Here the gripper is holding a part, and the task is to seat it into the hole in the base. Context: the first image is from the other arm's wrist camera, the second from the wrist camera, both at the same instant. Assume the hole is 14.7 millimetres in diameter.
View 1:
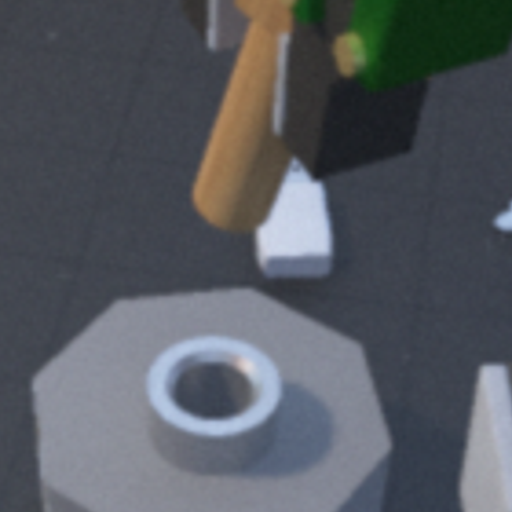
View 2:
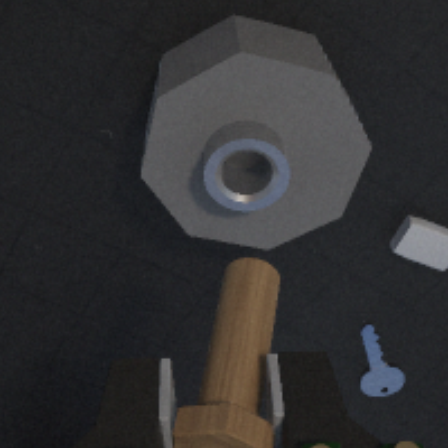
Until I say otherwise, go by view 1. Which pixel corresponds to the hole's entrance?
(214, 384)
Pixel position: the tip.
(230, 207)
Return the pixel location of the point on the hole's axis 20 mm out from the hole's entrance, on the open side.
(217, 304)
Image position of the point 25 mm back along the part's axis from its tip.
(273, 92)
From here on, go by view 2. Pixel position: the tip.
(253, 272)
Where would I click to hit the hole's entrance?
(247, 176)
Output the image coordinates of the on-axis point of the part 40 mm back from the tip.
(226, 422)
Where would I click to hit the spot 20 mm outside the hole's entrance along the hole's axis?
(252, 215)
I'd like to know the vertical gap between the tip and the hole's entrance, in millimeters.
42 mm
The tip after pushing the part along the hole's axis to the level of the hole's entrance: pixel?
(242, 178)
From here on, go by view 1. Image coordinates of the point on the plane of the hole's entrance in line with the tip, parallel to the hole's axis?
(221, 388)
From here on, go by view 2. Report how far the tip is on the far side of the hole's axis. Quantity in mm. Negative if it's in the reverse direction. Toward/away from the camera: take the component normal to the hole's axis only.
1
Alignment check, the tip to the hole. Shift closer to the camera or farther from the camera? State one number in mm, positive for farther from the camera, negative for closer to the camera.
-1
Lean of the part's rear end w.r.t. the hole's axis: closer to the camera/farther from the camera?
Farther
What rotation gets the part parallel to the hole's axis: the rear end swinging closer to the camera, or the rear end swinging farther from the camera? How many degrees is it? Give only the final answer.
Closer, 7.3°
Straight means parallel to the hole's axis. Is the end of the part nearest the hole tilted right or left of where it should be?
right
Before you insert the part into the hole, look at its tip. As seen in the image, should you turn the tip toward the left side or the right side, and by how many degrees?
The left side, 11.9 degrees
